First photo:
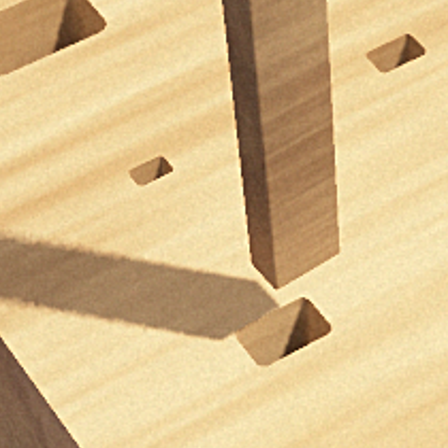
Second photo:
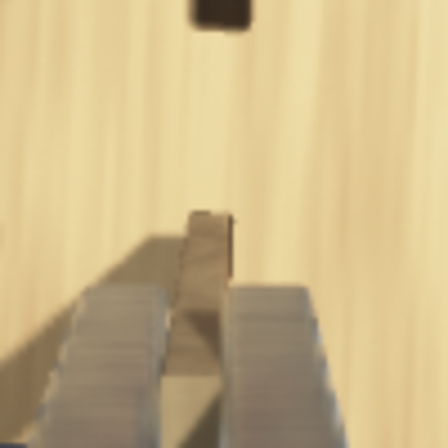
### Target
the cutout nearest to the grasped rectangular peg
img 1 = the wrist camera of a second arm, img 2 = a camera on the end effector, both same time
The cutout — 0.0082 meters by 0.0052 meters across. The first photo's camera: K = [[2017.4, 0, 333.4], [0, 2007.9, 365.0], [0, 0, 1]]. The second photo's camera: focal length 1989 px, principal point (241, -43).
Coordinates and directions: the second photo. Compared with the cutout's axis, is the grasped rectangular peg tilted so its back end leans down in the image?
Yes
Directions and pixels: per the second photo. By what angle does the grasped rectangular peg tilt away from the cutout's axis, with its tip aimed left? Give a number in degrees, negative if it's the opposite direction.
1
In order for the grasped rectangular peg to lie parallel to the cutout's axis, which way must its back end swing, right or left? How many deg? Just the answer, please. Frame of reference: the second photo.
1° left
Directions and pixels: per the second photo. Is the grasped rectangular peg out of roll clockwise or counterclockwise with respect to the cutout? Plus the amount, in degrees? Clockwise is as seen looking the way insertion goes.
2° counterclockwise
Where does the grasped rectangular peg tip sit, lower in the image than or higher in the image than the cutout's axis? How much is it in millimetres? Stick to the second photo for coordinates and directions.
2 mm higher
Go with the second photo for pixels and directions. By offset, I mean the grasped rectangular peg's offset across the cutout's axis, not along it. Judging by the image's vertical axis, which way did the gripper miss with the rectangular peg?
Up
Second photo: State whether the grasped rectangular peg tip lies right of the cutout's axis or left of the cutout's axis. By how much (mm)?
0 mm
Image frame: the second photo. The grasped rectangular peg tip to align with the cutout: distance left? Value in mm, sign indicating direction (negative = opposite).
0
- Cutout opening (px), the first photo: (283, 331)
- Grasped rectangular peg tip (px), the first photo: (295, 256)
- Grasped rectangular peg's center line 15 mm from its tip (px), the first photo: (286, 146)
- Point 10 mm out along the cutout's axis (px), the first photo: (280, 263)
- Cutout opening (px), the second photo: (209, 249)
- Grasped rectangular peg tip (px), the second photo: (208, 246)
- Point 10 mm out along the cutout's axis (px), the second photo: (206, 262)
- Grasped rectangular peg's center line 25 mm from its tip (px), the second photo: (203, 294)
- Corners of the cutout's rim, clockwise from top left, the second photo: (187, 210), (234, 212), (231, 287), (184, 285)
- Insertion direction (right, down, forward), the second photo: [0.01, 0.01, 1.00]
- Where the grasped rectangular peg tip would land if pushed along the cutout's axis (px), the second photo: (210, 234)
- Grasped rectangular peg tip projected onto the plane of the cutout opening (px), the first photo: (298, 324)
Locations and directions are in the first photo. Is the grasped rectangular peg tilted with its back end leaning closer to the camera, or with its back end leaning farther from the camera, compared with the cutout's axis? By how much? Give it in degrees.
2° closer
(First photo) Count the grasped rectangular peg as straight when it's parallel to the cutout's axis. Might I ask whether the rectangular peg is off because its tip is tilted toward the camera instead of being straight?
No
